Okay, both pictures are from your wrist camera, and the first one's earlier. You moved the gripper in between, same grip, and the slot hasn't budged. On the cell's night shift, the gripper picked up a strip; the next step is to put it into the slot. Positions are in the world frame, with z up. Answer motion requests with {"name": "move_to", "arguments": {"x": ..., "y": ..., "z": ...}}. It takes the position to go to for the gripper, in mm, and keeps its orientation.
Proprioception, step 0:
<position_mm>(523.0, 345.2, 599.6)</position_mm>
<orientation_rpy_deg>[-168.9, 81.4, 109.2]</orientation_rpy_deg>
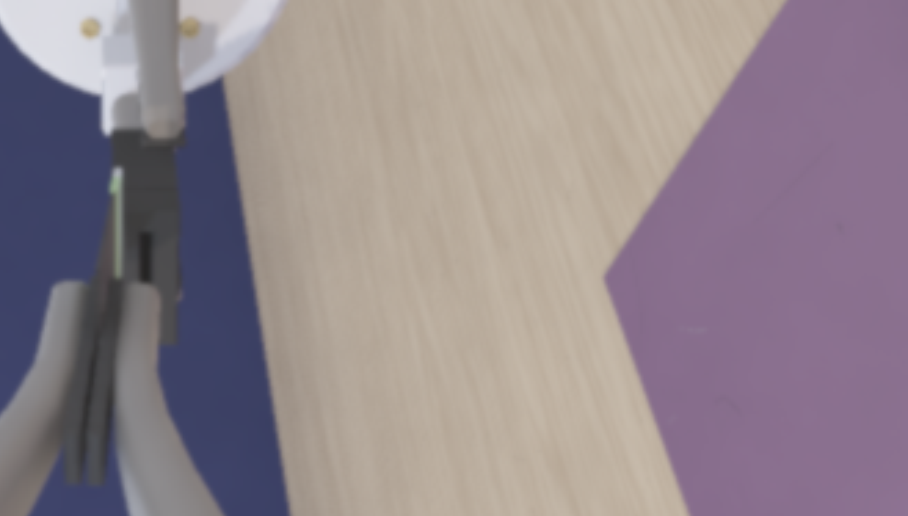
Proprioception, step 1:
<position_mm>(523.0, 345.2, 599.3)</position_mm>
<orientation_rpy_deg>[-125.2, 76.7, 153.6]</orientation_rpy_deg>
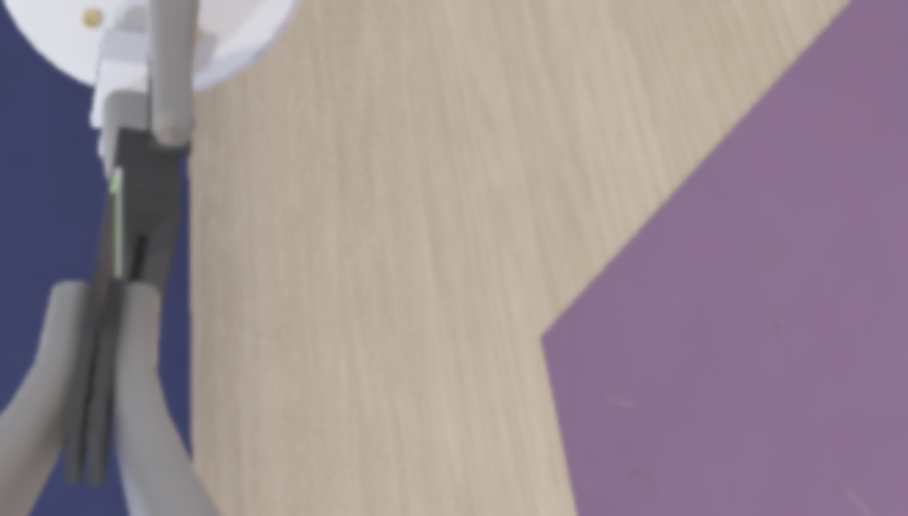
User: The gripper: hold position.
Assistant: {"name": "move_to", "arguments": {"x": 523.0, "y": 345.2, "z": 599.3}}

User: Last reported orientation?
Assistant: [-125.2, 76.7, 153.6]

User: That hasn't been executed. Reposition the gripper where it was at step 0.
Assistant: {"name": "move_to", "arguments": {"x": 523.0, "y": 345.2, "z": 599.6}}
